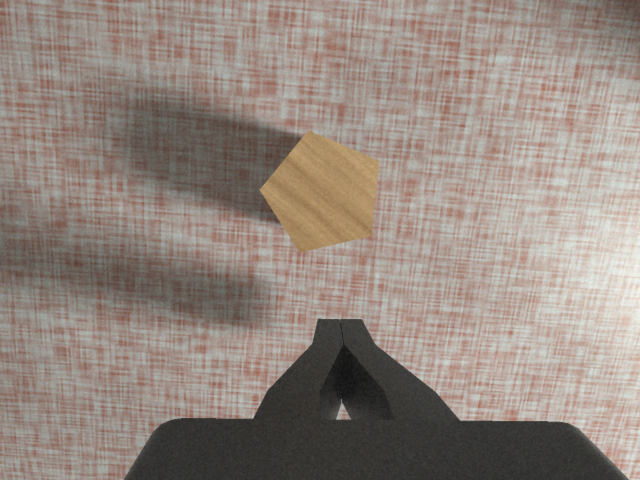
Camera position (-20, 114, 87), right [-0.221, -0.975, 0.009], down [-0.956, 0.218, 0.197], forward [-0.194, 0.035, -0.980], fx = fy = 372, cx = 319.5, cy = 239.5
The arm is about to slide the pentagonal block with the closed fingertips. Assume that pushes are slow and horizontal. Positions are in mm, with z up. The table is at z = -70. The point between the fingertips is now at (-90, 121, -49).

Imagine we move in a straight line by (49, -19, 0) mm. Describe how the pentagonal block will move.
It slides, and turns counterclockwise by about 20° (seen from above).

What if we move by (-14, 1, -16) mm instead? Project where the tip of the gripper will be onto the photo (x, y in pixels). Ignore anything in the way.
(340, 356)
